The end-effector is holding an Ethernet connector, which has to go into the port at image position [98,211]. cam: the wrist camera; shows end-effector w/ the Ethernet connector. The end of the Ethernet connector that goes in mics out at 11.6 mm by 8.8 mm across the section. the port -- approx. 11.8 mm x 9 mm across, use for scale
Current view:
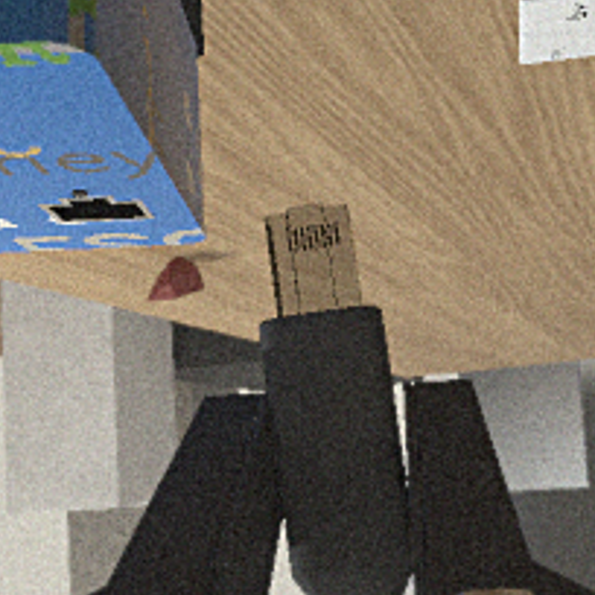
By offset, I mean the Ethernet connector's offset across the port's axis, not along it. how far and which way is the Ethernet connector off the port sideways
28.8 mm right

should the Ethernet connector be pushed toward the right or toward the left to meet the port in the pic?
toward the left

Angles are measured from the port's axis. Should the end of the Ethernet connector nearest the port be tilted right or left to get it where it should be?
right

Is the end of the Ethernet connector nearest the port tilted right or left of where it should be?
left

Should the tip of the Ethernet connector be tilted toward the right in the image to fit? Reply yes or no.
yes
